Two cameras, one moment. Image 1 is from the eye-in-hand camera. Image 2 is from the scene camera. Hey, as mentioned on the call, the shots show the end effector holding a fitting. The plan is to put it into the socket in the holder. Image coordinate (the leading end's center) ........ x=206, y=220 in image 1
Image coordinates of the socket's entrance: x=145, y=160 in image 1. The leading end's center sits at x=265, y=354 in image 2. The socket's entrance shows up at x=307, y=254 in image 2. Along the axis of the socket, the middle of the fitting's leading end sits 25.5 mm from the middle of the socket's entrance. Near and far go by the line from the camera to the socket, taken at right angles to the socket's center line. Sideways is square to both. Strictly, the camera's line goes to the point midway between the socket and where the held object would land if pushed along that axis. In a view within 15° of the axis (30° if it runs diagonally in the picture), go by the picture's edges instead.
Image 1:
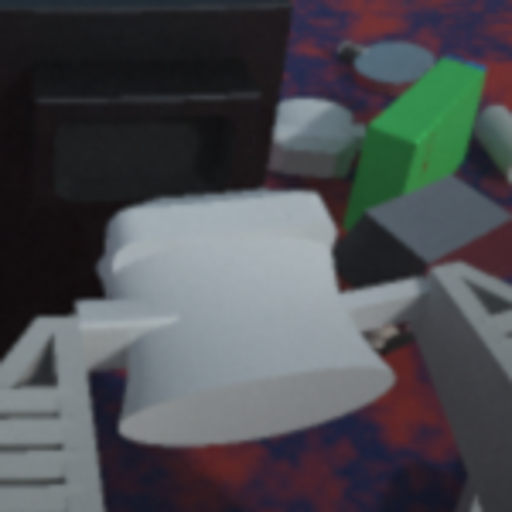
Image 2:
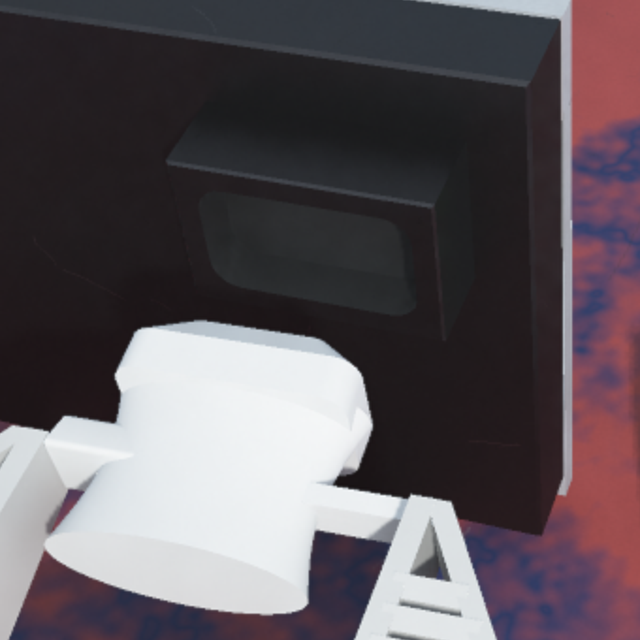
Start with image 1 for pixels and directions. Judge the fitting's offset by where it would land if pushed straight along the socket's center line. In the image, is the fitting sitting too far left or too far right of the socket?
Right

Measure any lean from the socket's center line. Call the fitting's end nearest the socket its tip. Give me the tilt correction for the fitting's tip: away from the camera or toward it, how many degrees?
Away from the camera, 7°

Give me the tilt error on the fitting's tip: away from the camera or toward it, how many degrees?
Toward the camera, 7°

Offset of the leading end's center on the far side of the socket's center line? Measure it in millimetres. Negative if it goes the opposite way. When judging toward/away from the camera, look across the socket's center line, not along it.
-4.3

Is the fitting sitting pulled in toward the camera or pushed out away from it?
Pulled in toward the camera, 4.3 mm.
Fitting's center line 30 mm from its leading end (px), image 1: x=258, y=390
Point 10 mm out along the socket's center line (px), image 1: x=152, y=193
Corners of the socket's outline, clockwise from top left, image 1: x=55, y=118, x=239, y=113, x=226, y=195, x=52, y=201
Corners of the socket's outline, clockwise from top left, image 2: x=193, y=187, x=409, y=223, x=419, y=320, x=214, y=282
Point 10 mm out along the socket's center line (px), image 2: x=281, y=302
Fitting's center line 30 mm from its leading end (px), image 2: x=182, y=552
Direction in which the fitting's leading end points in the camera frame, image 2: [0.26, -0.80, 0.54]
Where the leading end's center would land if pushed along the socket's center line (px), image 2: x=336, y=225
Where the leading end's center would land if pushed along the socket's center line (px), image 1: x=177, y=129
